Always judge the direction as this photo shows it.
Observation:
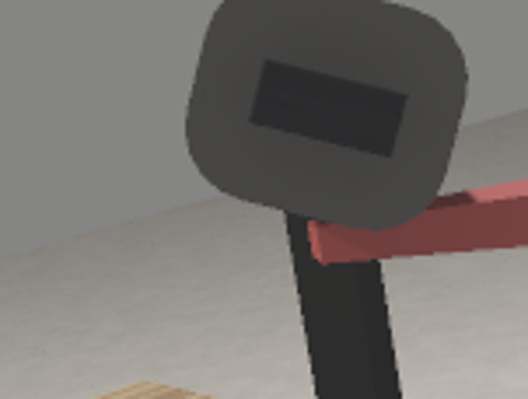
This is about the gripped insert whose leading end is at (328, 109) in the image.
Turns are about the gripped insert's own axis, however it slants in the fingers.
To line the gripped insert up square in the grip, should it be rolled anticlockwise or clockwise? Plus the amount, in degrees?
24° anticlockwise

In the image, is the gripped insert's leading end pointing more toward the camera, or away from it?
Toward
